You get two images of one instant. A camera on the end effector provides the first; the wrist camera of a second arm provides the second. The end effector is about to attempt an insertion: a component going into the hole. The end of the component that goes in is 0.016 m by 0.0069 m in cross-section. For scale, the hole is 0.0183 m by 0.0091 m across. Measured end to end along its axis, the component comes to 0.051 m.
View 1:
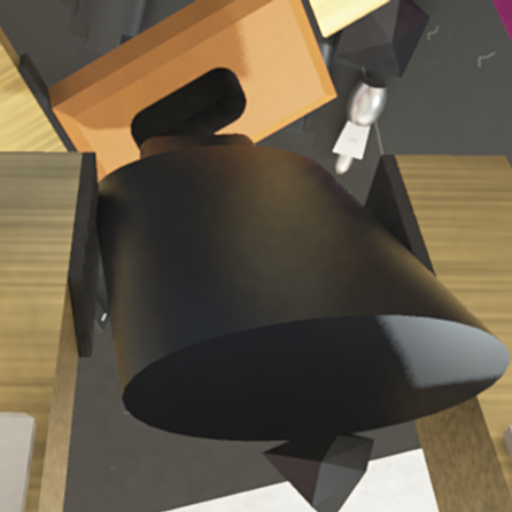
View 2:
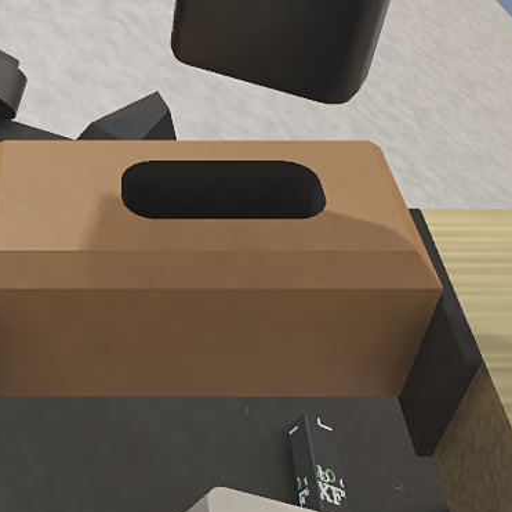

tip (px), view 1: (195, 157)
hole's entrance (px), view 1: (188, 116)
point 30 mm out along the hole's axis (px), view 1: (246, 183)
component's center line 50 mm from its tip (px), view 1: (316, 372)
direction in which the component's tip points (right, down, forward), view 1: [-0.12, -0.48, 0.87]
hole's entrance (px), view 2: (222, 188)
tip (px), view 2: (265, 66)
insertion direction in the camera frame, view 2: [0.00, 0.71, 0.71]
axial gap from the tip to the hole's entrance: 11 mm
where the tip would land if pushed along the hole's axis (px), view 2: (248, 175)
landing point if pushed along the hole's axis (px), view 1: (179, 136)

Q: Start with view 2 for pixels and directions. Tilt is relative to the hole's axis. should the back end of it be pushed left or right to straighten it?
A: left

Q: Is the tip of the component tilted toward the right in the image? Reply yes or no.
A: no

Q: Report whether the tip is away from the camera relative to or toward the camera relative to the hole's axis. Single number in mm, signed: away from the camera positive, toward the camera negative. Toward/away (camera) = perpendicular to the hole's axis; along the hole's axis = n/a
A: 3

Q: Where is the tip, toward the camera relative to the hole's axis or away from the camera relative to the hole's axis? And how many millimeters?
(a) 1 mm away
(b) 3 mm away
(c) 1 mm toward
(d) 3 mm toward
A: b

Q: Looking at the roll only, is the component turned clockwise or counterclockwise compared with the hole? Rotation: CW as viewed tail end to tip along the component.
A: clockwise

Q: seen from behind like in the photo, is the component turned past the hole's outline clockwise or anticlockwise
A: clockwise

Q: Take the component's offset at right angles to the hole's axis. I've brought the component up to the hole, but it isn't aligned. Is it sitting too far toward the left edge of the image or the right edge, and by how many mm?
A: The right edge, 2 mm

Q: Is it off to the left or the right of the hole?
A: right
